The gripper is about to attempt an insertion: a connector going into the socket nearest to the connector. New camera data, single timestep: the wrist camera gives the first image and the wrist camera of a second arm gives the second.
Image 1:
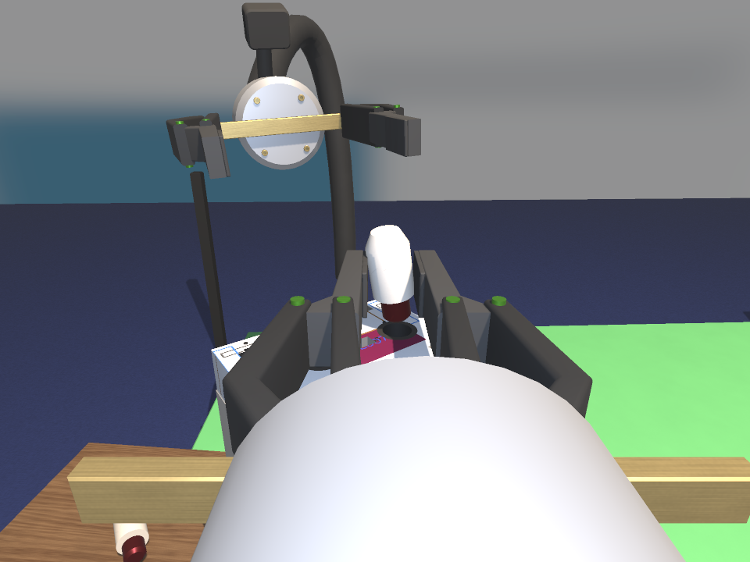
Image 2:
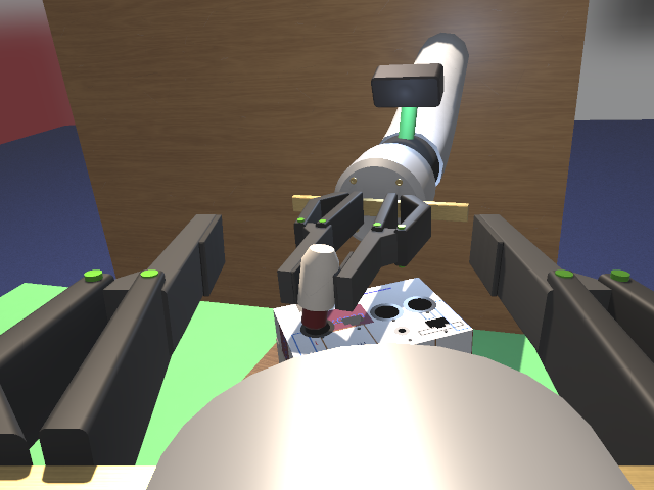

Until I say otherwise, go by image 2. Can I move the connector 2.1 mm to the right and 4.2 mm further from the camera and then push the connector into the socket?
No. Tilt the connector's top 10 degrees to the left and 3 degrees nearer to the camera, pivoting on its lower end. Then make that move, and push it straight in.
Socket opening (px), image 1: [397, 330]
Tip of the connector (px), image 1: [397, 317]
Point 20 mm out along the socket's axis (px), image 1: [398, 291]
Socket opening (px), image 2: [317, 327]
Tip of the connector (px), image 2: [313, 325]
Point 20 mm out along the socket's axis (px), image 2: [314, 297]
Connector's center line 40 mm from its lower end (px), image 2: [320, 258]
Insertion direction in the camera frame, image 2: [0.07, 0.91, 0.41]
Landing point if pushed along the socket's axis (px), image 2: [314, 332]
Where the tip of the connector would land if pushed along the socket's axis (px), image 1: [397, 325]
